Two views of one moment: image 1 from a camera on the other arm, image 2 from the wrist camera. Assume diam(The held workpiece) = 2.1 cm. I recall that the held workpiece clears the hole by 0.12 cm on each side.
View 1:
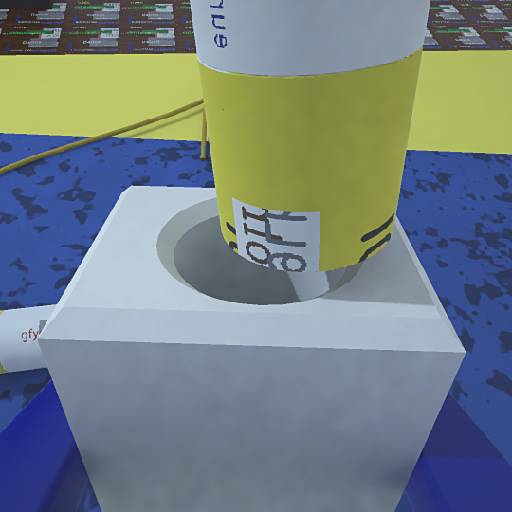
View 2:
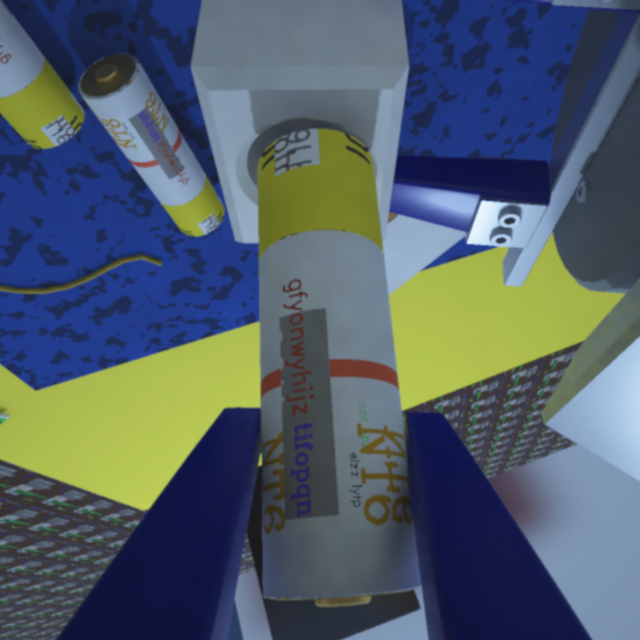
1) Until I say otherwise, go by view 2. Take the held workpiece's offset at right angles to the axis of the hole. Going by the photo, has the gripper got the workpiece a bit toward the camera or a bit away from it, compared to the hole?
A bit toward the camera, 6 mm.

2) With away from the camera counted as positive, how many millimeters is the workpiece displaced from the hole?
-6 mm

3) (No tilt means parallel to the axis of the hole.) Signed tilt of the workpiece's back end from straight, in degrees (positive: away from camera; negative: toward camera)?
+5°

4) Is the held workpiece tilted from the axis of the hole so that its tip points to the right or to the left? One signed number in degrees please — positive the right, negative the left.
-3

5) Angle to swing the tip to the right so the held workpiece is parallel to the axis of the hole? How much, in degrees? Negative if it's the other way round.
3

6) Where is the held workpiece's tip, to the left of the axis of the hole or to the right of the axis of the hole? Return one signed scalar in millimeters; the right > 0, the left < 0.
2

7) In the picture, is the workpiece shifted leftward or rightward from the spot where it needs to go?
It's shifted rightward.
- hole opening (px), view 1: x=260, y=238
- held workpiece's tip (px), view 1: x=305, y=221
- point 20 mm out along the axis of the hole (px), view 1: x=267, y=77
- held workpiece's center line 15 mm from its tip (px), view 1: x=306, y=97
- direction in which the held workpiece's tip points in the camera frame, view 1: [0.08, 0.77, 0.63]
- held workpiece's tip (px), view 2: x=315, y=169
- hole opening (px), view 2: x=306, y=175
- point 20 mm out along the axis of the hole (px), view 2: x=305, y=259
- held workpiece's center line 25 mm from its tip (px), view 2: x=323, y=292
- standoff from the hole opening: 4 mm
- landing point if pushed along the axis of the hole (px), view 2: x=315, y=154
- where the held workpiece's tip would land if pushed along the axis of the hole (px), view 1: x=302, y=247
